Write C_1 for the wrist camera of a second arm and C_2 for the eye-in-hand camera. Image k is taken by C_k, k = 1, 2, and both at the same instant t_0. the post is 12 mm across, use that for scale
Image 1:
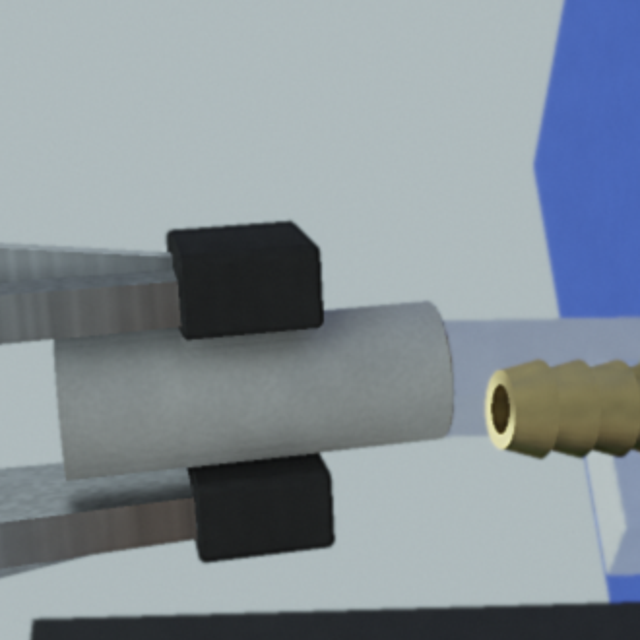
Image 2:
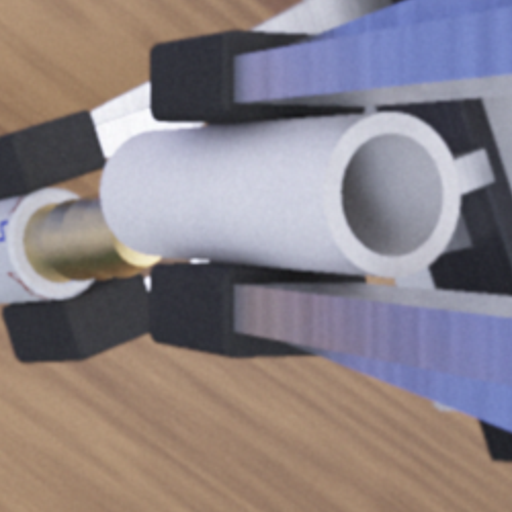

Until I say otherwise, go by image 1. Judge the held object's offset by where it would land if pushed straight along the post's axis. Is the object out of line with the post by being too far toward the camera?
No

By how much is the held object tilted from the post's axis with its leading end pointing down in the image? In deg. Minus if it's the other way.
-5

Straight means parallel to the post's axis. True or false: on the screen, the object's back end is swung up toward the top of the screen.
False

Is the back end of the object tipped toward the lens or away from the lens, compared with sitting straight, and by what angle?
Away from the lens, 5°

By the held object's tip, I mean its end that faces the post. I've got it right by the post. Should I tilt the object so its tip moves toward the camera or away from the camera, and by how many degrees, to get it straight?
Tip away from the camera, 5°

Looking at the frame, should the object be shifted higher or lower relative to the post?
Lower

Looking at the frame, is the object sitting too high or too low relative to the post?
Too high

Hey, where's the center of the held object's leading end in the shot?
(435, 369)

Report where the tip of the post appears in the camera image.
(500, 409)

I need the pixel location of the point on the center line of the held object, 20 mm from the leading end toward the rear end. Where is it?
(267, 386)

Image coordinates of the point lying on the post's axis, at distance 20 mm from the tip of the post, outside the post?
(337, 410)

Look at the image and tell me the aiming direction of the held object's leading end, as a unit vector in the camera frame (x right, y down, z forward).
[0.98, -0.09, 0.20]

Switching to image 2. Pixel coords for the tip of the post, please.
(140, 230)

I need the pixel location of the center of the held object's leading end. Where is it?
(156, 192)

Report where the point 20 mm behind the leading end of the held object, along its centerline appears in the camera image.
(250, 193)

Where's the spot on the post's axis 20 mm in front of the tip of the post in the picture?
(236, 216)

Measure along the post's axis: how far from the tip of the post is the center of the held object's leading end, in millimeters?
7.6 mm

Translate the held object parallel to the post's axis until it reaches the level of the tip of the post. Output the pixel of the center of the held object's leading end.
(122, 199)

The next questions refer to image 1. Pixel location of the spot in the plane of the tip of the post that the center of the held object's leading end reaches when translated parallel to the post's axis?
(495, 369)
